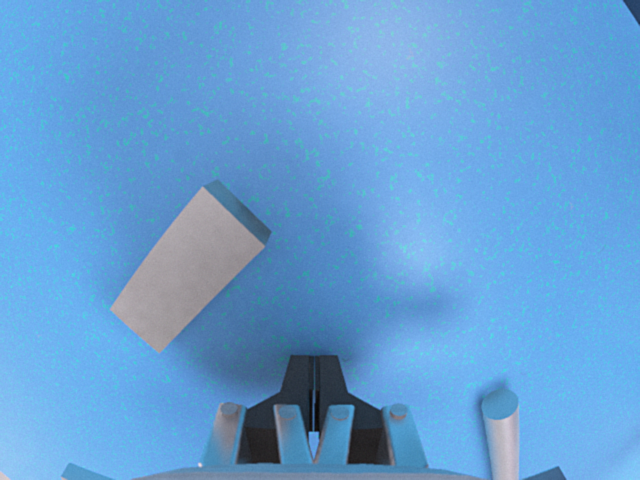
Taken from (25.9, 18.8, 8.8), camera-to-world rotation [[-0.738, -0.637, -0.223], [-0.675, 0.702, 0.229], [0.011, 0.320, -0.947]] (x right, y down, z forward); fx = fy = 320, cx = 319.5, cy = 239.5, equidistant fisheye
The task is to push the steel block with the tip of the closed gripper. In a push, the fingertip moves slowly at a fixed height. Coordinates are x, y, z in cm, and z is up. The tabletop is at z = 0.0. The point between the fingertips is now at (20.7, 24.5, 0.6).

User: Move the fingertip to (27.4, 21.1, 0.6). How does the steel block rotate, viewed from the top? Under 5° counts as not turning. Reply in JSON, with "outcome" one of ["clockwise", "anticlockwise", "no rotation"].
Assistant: {"outcome": "anticlockwise"}
